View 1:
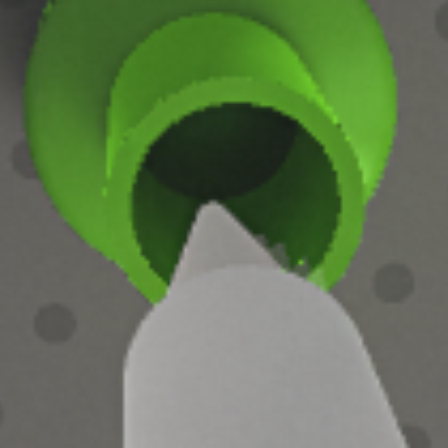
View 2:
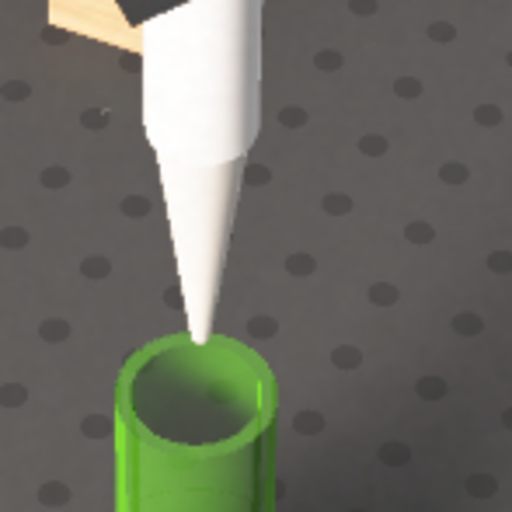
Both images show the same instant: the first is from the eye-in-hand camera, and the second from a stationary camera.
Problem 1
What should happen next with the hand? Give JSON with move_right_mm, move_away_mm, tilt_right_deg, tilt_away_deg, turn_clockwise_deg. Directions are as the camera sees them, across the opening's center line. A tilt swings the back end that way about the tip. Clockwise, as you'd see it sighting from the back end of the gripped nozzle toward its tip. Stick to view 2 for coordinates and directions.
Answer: {"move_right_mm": -0.6, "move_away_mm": -2.5, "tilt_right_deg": 0, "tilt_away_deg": 0, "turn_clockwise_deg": 0}
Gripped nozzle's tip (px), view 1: (212, 218)
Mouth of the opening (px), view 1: (235, 205)
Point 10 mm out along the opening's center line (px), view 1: (242, 235)
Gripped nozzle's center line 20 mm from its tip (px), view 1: (226, 287)
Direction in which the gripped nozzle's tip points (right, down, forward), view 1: [-0.03, -0.19, 0.98]
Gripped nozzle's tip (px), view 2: (200, 335)
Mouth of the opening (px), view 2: (196, 394)
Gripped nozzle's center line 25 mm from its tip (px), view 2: (201, 207)
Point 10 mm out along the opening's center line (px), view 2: (196, 345)
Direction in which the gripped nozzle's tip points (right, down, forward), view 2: [-0.08, 0.64, 0.76]
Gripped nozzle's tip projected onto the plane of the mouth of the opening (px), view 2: (200, 379)
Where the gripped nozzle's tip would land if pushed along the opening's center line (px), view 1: (207, 192)
